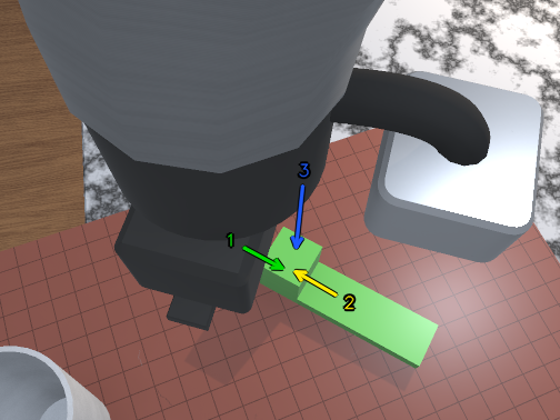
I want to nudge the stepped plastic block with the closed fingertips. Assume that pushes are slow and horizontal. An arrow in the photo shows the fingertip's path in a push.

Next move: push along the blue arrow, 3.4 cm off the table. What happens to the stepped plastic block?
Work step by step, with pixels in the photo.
The push goes from [302, 186] to [296, 246].
In the photo, it goes mostly down.
The center of mass is at [324, 287]. Projected to the push's height, it's at [327, 279].
The push's line passes left of the center of mass.
Pushing down, left of the center of mass, turns it counterclockwise.
Answer: It slides, and turns counterclockwise by about 10° (seen from above).
